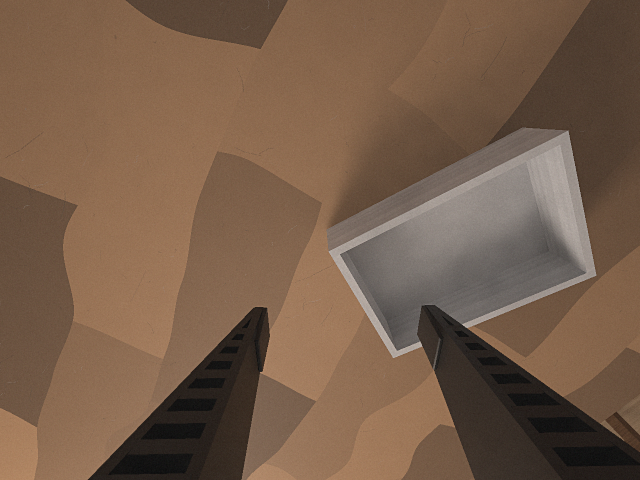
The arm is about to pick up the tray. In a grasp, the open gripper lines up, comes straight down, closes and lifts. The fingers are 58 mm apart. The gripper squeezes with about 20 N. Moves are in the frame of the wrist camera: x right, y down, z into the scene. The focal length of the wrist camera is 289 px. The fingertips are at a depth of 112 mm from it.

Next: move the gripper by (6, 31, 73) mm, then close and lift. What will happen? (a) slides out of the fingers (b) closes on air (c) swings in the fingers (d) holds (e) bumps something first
e

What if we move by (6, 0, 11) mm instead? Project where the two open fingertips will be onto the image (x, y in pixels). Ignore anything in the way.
(288, 314) and (424, 312)

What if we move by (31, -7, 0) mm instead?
(348, 302) and (498, 300)

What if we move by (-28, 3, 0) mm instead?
(197, 328) and (347, 326)
